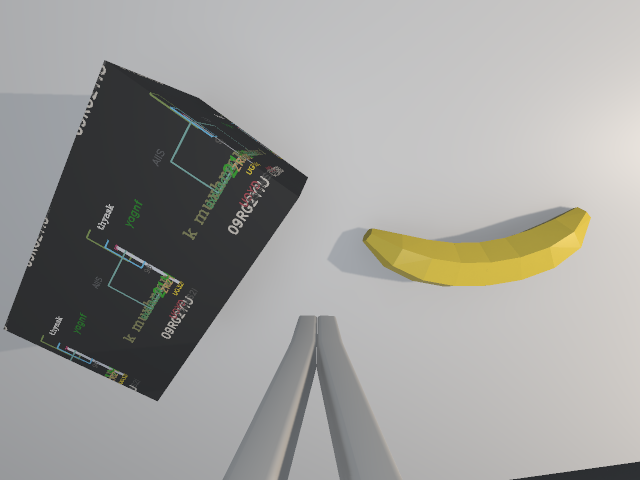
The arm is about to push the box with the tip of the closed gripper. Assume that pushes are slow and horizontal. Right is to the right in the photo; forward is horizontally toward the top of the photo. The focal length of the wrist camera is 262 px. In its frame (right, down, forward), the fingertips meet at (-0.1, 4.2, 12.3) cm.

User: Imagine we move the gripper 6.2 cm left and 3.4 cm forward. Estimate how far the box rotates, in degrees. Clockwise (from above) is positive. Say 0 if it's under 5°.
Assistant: 0

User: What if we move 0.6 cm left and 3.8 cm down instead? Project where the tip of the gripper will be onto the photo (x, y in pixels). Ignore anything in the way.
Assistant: (308, 288)

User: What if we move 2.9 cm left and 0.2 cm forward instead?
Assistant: (254, 326)

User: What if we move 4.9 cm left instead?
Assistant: (213, 329)

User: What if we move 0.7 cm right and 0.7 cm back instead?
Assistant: (331, 341)

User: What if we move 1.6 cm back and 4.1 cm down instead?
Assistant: (318, 308)
